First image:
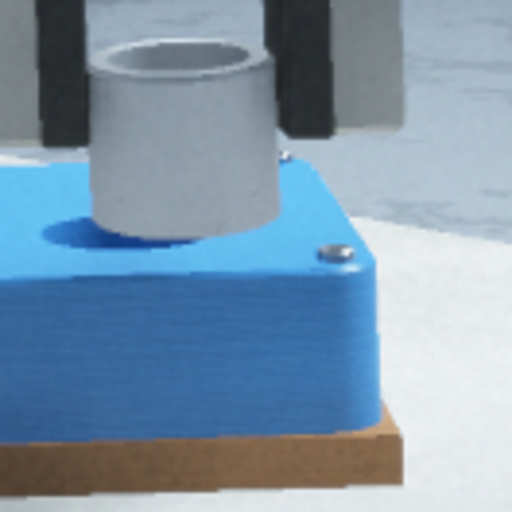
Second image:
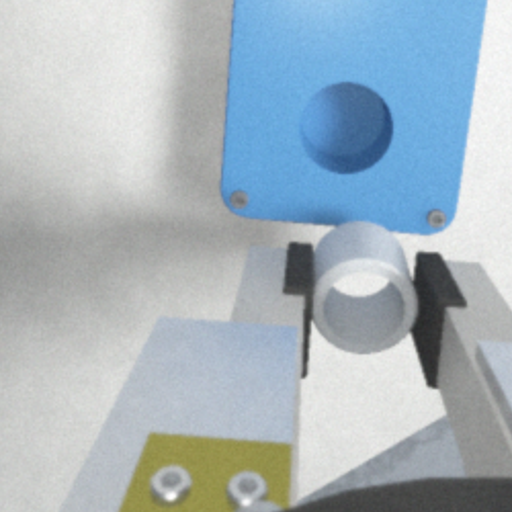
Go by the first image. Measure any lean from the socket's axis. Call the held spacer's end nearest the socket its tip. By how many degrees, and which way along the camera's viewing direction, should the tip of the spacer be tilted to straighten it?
4° toward the camera

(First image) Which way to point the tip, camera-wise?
Toward the camera.

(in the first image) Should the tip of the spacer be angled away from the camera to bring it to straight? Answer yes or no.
no

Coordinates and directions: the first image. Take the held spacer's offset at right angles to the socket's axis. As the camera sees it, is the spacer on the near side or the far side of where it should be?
the near side

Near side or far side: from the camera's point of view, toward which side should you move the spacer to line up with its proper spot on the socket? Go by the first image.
Far side

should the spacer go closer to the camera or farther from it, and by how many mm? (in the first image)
farther from the camera, 32.5 mm

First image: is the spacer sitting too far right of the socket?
yes
